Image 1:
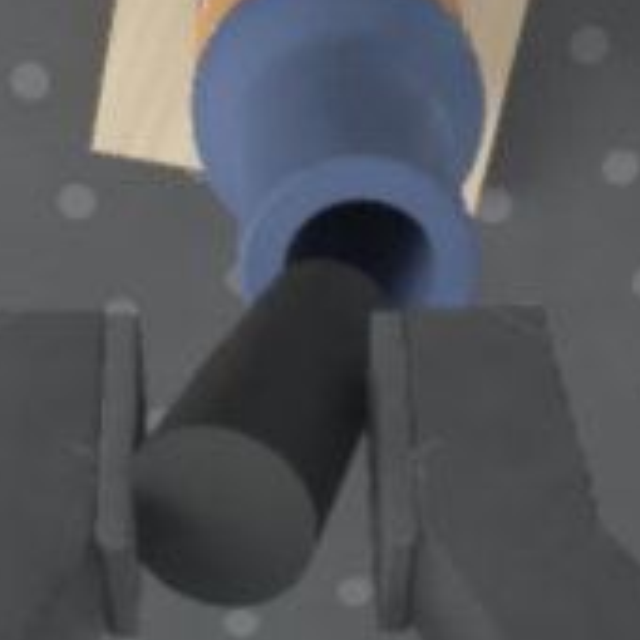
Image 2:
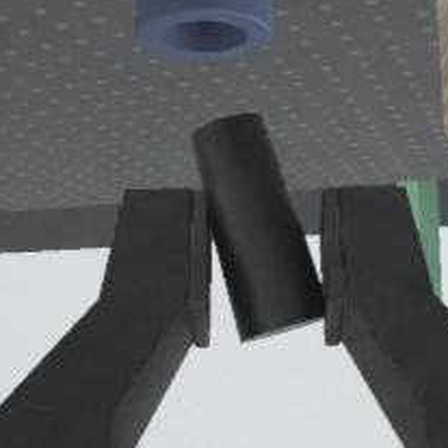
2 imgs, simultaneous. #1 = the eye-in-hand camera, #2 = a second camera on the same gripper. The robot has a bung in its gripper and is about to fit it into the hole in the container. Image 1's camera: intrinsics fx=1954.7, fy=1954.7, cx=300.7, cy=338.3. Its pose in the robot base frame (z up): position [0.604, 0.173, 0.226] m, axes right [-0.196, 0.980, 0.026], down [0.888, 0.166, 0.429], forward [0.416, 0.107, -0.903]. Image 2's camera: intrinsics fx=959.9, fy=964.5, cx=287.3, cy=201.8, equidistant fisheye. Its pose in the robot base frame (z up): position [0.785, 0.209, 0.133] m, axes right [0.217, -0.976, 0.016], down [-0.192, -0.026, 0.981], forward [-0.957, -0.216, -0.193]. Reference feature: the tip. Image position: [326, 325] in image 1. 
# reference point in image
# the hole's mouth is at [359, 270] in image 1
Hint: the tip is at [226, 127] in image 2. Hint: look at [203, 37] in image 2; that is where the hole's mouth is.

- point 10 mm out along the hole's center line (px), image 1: [367, 324]
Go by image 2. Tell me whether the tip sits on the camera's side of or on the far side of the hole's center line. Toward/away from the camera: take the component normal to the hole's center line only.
far side
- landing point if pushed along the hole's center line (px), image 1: [319, 256]
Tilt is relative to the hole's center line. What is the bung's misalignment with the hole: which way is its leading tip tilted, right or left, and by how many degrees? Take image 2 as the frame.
Left, 16 degrees
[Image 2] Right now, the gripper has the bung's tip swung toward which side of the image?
Left
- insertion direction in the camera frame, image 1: [-0.03, -0.43, 0.90]
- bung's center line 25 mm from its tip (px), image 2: [279, 306]
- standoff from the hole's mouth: 13 mm
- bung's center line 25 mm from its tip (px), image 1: [230, 493]
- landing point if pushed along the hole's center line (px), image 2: [226, 40]
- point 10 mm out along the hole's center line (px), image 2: [203, 107]
